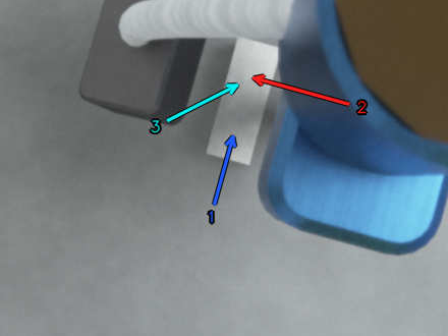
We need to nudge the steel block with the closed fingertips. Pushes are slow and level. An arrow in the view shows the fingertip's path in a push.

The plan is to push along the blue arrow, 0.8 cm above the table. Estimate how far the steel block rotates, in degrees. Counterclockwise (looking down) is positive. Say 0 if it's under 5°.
0
